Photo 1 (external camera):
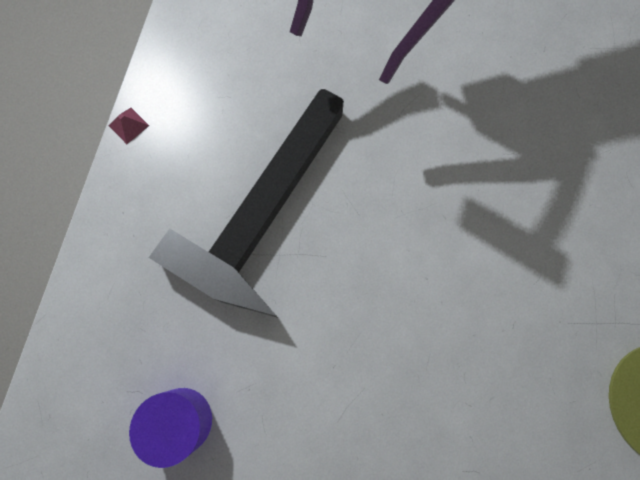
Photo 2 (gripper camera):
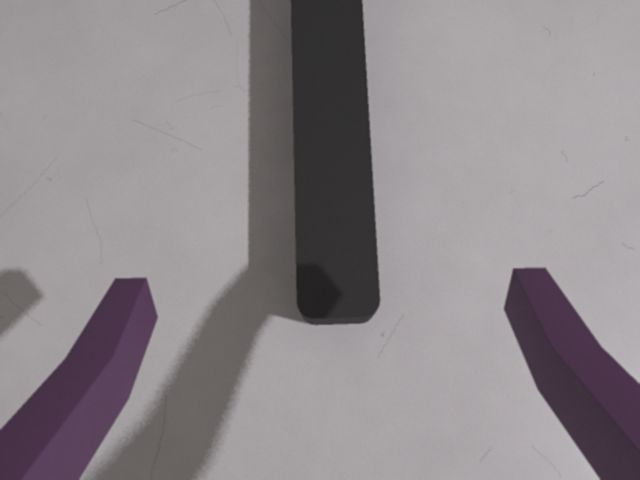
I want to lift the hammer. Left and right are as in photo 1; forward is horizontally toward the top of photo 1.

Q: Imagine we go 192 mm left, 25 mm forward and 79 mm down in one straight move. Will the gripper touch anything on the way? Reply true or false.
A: true
